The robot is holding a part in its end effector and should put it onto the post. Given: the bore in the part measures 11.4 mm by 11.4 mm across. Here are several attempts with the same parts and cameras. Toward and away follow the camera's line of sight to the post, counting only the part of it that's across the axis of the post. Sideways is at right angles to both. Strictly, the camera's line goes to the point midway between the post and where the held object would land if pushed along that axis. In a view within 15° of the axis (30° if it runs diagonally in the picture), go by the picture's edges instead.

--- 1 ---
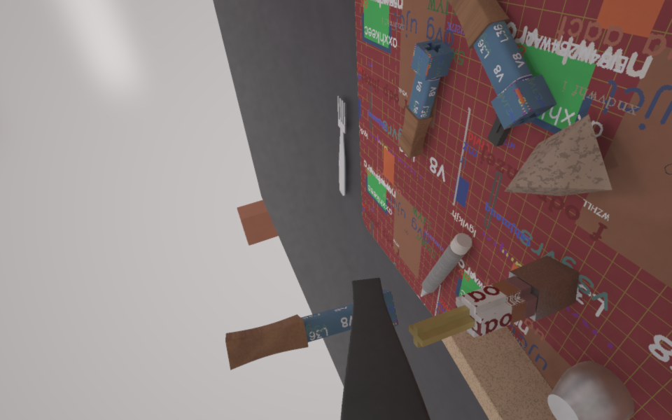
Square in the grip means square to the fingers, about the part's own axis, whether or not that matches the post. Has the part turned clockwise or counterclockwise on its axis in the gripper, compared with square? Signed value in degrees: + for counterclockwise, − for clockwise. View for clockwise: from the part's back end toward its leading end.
27.7

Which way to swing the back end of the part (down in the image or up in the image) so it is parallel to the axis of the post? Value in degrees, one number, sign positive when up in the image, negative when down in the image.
-2.8

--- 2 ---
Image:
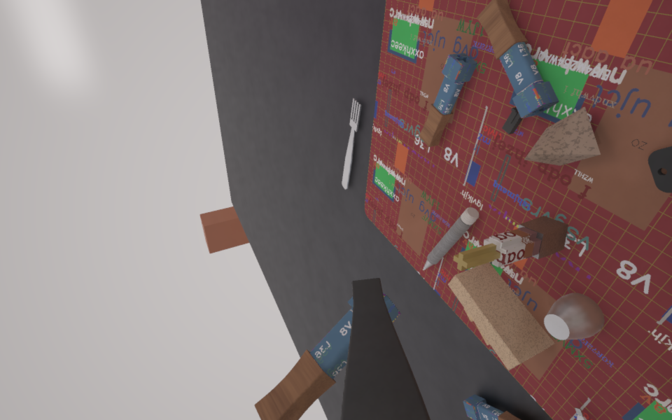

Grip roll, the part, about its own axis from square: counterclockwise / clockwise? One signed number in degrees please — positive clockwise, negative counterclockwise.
-0.5

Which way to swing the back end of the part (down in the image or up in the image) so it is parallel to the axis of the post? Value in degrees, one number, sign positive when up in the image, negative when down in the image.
29.0

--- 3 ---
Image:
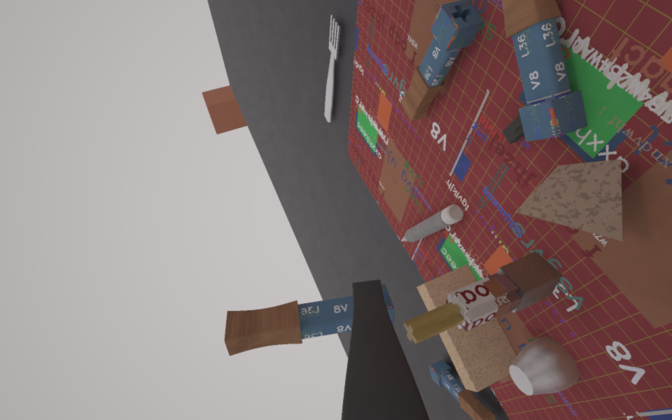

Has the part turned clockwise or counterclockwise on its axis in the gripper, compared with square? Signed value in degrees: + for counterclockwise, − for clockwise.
-11.6

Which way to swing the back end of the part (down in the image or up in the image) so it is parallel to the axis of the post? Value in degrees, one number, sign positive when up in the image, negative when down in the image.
-12.3

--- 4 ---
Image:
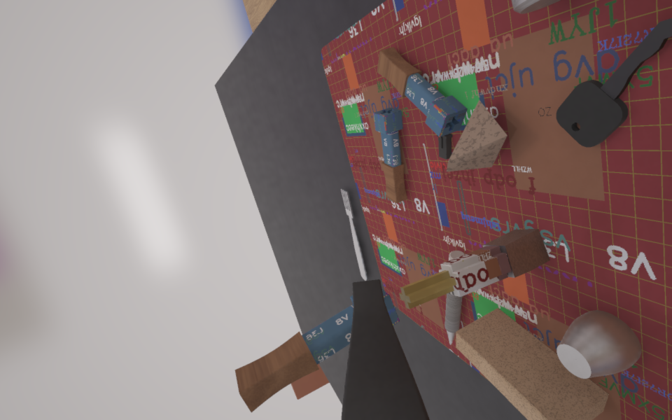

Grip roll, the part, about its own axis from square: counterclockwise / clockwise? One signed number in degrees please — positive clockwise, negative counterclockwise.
-7.9

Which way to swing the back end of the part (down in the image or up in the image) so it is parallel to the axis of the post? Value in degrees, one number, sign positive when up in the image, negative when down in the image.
9.3

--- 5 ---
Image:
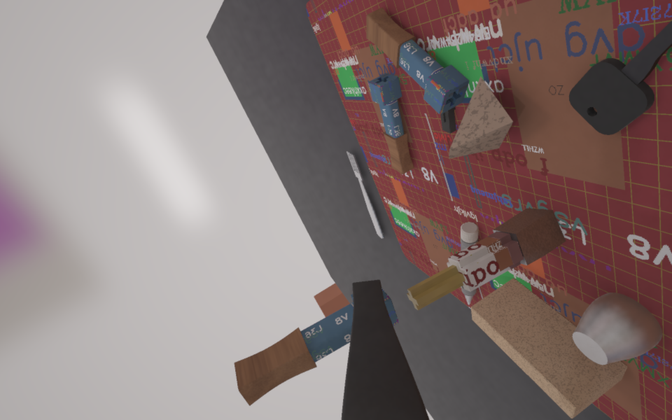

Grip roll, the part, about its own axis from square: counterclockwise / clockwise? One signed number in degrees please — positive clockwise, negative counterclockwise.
0.7

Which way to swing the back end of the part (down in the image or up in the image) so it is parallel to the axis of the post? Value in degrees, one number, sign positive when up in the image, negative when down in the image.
1.1

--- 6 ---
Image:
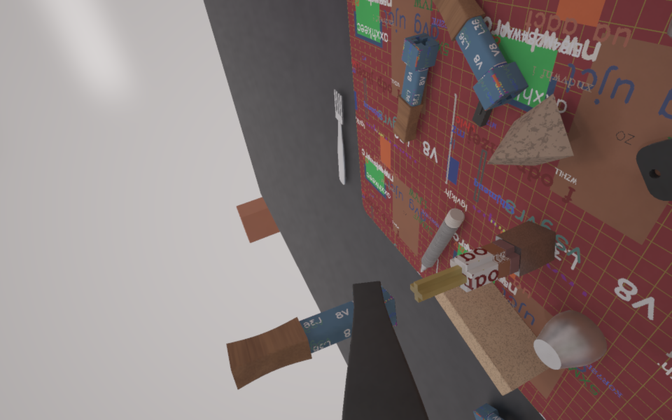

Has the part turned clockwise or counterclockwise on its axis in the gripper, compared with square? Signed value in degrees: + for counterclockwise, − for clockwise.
0.0

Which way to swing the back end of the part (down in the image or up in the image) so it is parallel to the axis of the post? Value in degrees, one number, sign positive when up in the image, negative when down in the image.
0.0

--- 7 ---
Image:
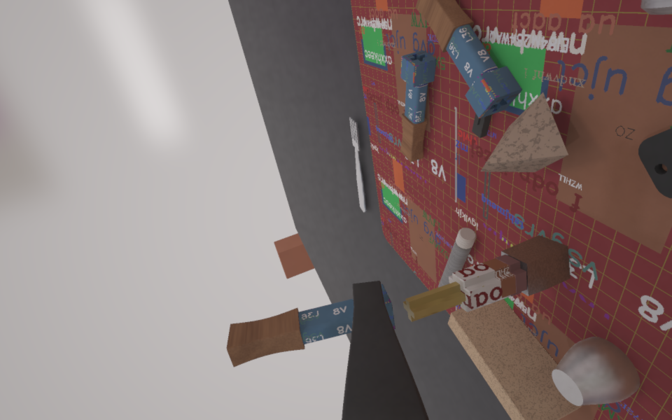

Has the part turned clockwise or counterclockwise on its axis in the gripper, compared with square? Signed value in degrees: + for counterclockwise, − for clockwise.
-0.2

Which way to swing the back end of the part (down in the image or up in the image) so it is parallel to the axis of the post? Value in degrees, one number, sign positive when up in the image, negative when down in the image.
-5.0

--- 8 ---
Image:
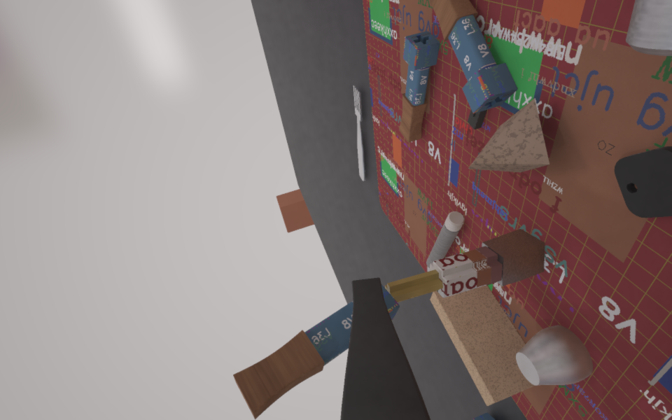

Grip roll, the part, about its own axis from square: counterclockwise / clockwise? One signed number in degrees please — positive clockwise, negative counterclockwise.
29.0

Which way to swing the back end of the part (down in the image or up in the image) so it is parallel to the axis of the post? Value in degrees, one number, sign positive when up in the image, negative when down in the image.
15.5
